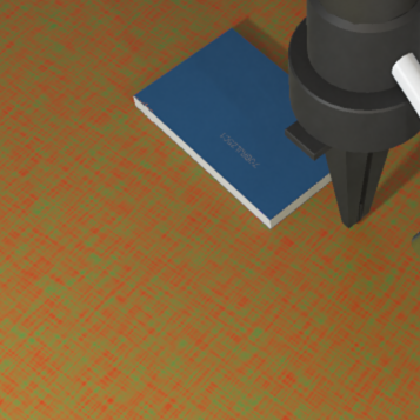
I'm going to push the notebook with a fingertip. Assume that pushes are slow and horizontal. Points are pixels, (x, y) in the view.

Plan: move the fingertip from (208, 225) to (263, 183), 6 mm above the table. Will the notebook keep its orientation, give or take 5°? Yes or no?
No
